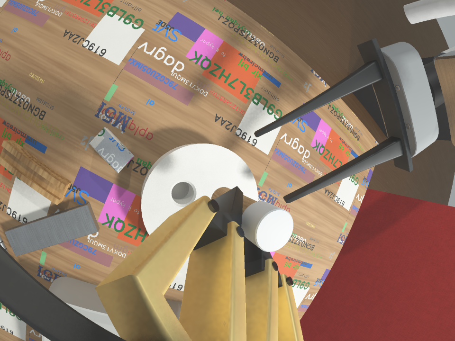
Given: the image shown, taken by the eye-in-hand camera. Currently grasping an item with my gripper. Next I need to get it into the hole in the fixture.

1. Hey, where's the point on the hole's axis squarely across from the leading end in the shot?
(194, 205)

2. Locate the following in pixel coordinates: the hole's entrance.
(183, 193)

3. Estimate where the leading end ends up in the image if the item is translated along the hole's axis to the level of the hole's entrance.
(206, 188)

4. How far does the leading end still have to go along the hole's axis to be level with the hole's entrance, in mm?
Unclear at this size: about 25 to 43 mm. A closer look would help.

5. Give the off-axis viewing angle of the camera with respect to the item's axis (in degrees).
25°

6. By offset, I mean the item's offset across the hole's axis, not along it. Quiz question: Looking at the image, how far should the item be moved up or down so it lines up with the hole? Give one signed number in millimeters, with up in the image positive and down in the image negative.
-2 mm

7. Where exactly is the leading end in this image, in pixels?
(223, 199)

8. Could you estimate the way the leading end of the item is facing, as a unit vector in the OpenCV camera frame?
[-0.38, -0.11, 0.92]

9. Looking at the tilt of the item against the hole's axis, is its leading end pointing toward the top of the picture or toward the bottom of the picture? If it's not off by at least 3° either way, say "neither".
neither

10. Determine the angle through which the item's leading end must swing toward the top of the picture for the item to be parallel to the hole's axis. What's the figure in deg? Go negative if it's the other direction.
0

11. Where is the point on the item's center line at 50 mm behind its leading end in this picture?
(264, 224)
